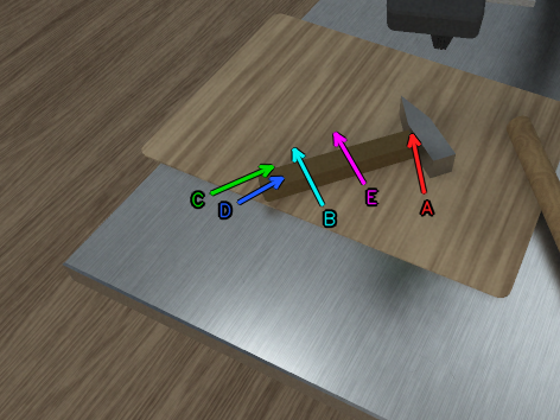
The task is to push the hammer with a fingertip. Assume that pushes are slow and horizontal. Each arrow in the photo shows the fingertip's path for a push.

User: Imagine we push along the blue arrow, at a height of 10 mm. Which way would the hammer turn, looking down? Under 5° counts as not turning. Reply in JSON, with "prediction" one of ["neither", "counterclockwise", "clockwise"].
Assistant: {"prediction": "neither"}
